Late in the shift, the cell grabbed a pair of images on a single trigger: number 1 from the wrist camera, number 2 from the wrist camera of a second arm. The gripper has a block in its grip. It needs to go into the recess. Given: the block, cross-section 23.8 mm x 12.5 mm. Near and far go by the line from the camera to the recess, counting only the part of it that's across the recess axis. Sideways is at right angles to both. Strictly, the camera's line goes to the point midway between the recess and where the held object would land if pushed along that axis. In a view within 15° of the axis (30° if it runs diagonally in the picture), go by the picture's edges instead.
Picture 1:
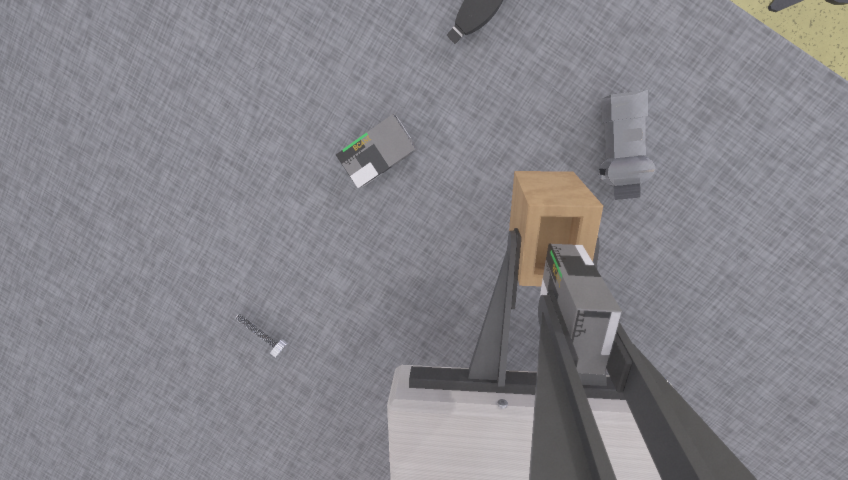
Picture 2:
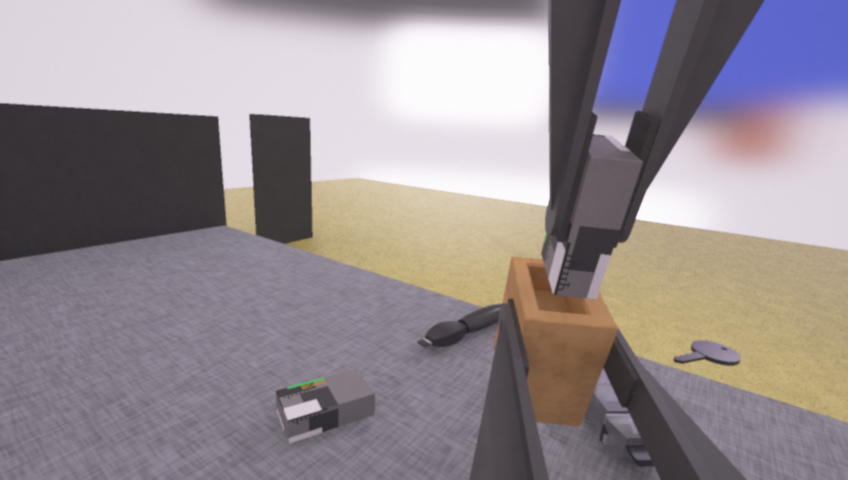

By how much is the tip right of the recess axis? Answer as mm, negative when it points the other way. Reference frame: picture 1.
-2.5
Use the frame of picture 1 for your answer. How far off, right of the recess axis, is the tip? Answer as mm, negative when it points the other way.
-2.5
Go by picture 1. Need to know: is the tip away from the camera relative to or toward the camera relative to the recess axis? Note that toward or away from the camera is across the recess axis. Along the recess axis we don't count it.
Away
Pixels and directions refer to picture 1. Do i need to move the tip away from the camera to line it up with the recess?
No
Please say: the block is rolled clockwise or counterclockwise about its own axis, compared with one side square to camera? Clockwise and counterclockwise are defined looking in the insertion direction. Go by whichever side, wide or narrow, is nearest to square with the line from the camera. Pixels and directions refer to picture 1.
Clockwise
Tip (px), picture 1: [560, 271]
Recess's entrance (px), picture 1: [556, 247]
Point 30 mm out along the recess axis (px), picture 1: [575, 288]
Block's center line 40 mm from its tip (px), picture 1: [589, 338]
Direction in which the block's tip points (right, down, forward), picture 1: [0.08, -0.43, 0.90]
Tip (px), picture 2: [566, 275]
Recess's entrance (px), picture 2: [555, 286]
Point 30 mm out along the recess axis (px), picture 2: [577, 206]
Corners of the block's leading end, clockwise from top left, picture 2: [540, 254], [577, 257], [596, 300], [553, 295]
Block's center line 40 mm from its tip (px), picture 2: [600, 153]
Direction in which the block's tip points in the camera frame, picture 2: [-0.06, 0.87, 0.49]
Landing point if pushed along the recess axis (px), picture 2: [560, 297]
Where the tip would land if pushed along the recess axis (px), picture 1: [555, 260]
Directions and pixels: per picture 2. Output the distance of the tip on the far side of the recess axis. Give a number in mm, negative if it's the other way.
-5.4
